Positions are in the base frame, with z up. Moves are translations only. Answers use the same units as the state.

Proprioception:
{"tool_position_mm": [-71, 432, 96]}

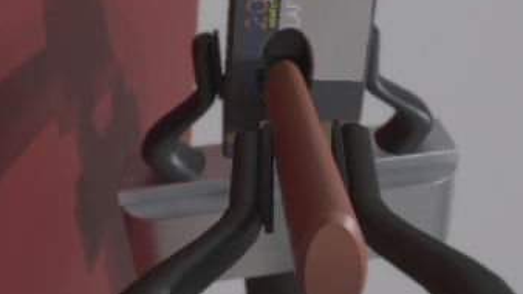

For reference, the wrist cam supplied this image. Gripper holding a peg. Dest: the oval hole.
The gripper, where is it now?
[-71, 432, 96]
